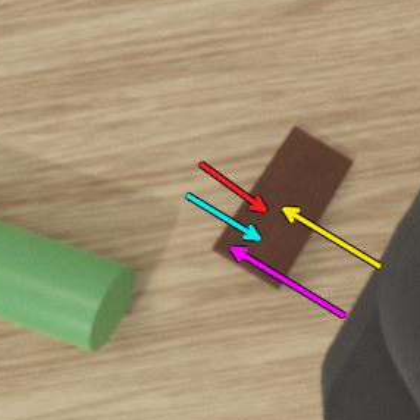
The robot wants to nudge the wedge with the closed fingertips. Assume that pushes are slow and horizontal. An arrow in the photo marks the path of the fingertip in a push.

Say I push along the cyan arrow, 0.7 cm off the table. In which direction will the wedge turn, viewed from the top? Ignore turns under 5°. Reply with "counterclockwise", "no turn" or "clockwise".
counterclockwise
